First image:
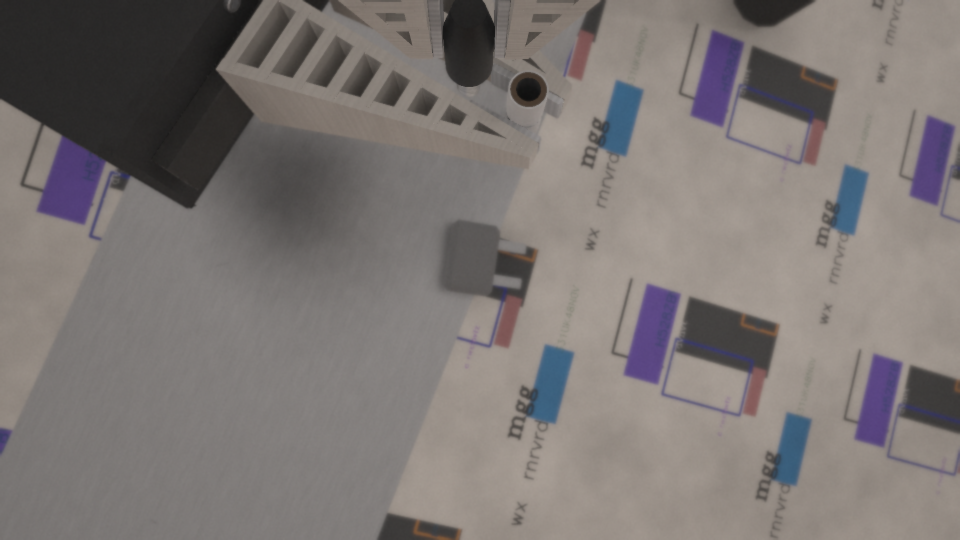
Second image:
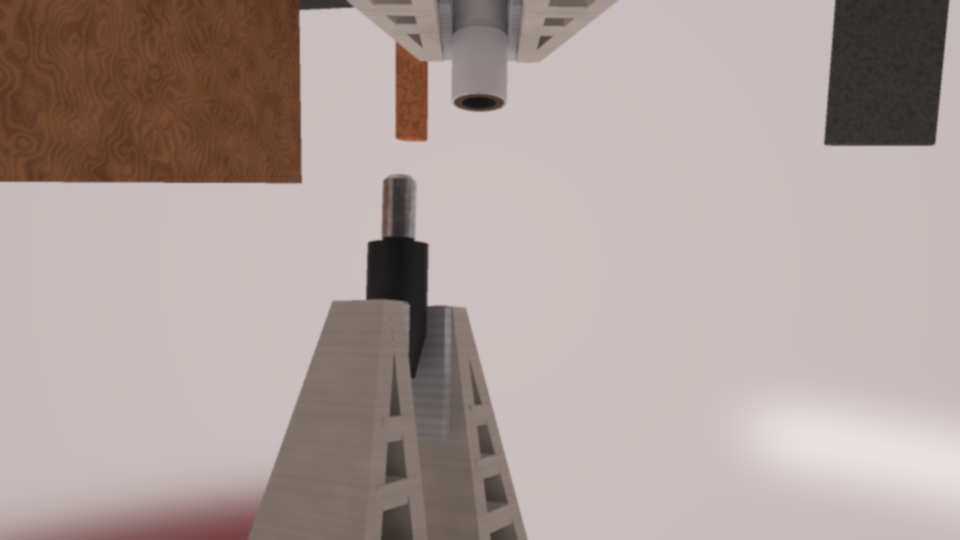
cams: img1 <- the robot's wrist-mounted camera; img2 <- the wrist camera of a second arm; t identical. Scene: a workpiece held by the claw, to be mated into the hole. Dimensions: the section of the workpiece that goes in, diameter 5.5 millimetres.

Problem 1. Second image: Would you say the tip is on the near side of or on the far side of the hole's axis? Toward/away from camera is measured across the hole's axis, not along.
Near side

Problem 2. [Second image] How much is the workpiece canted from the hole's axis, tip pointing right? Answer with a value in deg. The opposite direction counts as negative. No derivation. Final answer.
0
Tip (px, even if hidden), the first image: (469, 86)
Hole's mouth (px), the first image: (528, 89)
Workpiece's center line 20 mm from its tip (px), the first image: (468, 43)
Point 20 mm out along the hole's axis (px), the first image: (536, 52)
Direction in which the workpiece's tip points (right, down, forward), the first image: [-0.01, 0.15, 0.99]
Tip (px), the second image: (400, 176)
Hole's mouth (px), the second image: (479, 102)
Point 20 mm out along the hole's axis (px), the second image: (477, 213)
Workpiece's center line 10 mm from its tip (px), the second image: (398, 237)
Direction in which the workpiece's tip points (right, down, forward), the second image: [0.01, -0.99, 0.11]
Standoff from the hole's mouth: 16 mm
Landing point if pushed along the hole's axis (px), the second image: (402, 81)
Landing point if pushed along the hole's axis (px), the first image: (469, 113)
